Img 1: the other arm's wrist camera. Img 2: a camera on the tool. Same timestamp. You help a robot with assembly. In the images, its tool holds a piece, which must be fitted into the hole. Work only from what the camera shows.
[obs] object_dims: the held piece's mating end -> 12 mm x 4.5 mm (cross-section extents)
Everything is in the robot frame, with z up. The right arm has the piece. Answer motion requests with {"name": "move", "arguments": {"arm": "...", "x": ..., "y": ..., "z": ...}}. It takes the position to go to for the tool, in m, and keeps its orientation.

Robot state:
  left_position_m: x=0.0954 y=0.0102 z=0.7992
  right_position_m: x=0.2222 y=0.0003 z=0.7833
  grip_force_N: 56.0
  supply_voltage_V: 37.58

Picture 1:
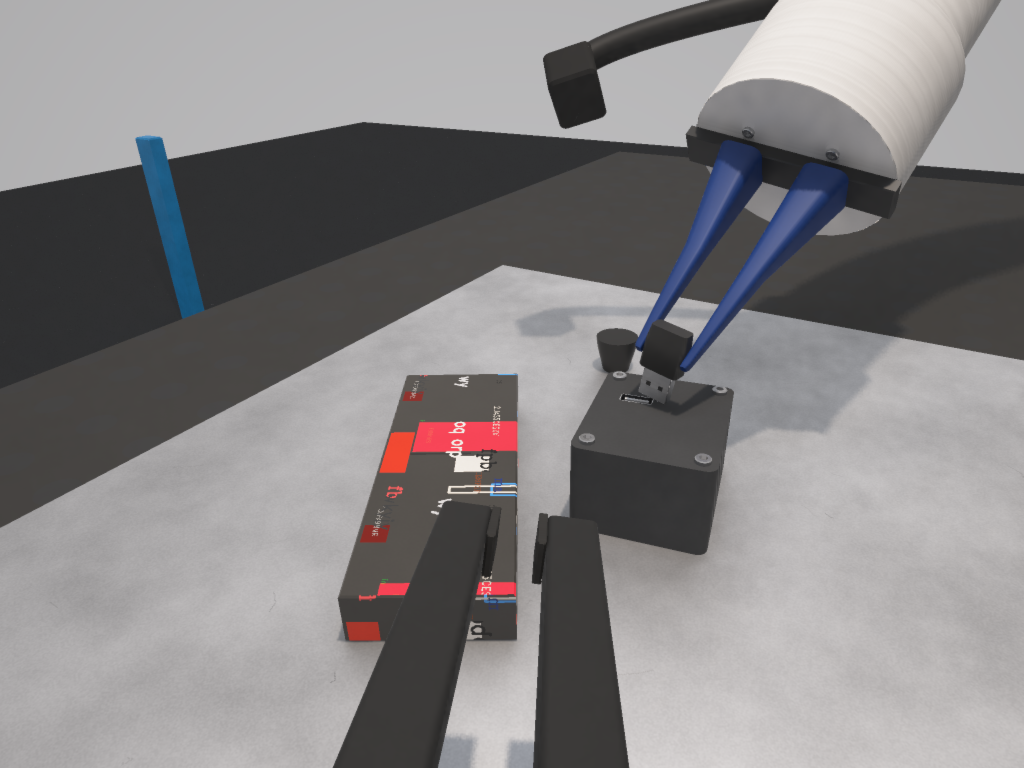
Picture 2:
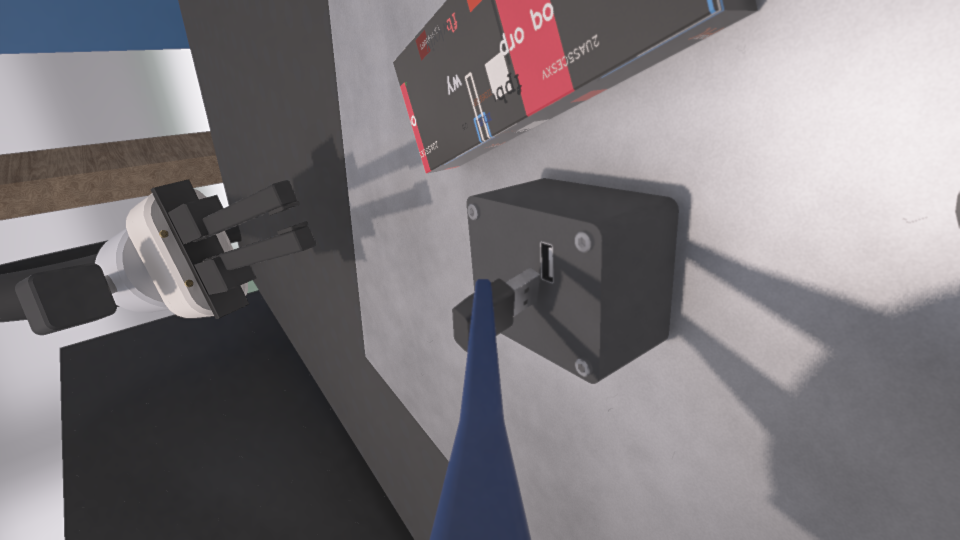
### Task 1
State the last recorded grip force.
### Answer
56.0 N

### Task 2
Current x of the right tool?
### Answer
0.2222
